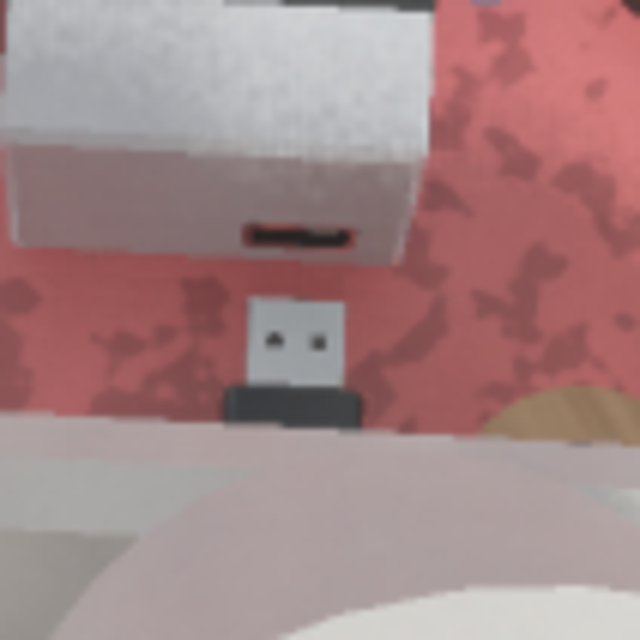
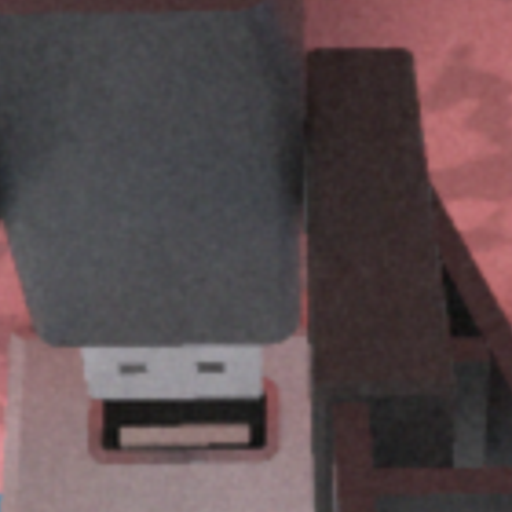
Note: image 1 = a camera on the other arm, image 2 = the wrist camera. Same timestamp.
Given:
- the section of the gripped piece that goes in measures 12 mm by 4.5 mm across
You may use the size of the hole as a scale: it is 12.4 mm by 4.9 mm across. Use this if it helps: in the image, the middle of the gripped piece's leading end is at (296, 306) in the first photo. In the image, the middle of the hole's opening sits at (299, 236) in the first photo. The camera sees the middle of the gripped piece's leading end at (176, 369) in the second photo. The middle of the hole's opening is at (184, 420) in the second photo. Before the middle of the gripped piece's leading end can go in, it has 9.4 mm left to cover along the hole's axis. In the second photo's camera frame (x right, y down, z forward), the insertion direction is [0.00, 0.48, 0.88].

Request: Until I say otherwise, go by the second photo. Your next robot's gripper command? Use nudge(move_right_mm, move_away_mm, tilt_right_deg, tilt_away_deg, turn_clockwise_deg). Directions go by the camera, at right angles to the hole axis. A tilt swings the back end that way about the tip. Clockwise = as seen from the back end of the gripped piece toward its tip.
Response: nudge(0.0, -0.2, 0, 0, 0)

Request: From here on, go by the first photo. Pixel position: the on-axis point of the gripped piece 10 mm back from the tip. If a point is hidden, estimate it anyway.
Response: (293, 381)

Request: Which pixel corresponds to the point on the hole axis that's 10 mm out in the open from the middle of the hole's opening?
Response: (296, 310)

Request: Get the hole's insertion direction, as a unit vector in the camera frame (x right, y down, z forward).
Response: [0.05, -0.97, 0.24]

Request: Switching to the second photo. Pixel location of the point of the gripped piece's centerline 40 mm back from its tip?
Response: (137, 75)

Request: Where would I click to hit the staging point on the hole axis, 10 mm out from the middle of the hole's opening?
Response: (176, 368)

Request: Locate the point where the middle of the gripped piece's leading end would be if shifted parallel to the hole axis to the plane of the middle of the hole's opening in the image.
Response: (183, 418)

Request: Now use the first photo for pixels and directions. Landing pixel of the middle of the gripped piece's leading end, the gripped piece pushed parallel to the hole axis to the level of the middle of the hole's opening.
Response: (299, 237)
